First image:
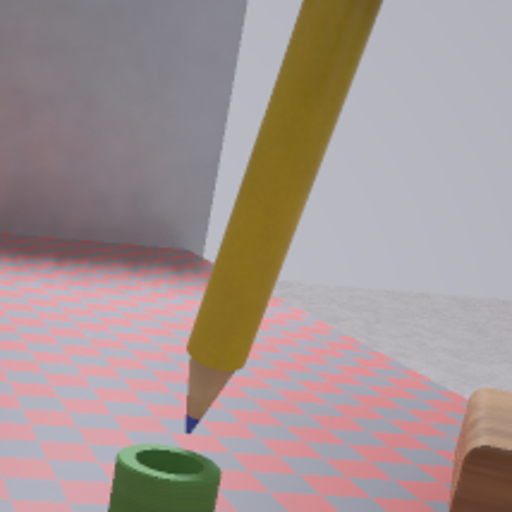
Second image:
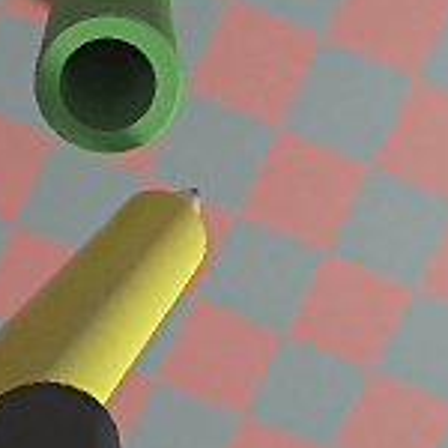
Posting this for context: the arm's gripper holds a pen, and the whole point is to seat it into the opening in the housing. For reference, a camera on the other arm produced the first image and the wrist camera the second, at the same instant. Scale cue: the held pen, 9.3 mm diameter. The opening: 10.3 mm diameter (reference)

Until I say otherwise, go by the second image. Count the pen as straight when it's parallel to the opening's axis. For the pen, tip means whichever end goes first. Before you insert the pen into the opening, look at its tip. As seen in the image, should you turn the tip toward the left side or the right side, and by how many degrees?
The left side, 16 degrees
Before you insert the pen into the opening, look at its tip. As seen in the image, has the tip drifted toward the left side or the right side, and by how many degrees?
The right side, 16 degrees
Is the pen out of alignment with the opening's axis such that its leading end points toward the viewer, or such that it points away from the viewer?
away
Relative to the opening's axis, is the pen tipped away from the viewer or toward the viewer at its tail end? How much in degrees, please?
toward, 6 degrees
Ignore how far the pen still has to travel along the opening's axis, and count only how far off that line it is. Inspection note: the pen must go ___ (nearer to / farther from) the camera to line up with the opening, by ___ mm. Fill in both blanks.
Nearer to, 13 mm
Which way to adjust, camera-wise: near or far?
Near.
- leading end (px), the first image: (188, 432)
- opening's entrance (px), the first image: (169, 461)
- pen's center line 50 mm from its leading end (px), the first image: (292, 140)
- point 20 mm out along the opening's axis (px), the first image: (191, 333)
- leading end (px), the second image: (194, 192)
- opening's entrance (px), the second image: (107, 84)
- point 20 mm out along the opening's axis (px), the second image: (104, 150)
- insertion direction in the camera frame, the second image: [0.00, -0.22, 0.98]
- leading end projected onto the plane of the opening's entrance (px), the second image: (194, 191)
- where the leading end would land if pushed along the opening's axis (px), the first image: (187, 434)
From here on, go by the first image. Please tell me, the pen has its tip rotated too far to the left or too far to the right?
Too far to the left.
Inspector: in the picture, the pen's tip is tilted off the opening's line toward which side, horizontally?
Left
